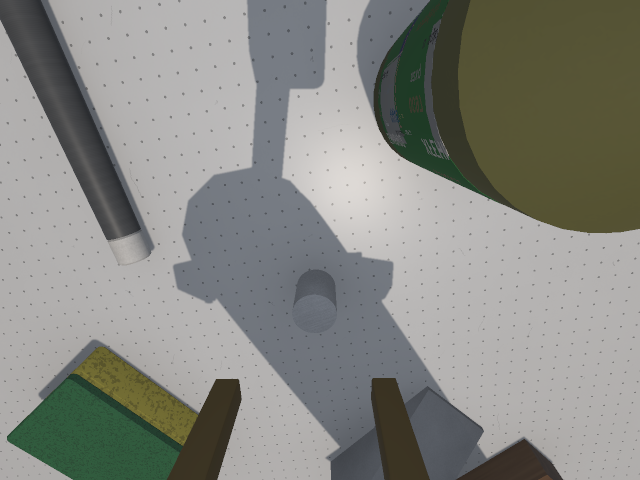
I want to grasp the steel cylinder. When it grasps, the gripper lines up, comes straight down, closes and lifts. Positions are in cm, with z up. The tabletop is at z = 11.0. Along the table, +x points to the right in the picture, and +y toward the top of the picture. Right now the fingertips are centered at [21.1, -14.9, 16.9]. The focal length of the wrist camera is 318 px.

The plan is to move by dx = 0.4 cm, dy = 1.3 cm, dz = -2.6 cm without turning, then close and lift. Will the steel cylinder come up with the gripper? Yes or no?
No

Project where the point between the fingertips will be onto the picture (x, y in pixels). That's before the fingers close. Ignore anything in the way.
[316, 325]

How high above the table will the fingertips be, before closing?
3.4 cm
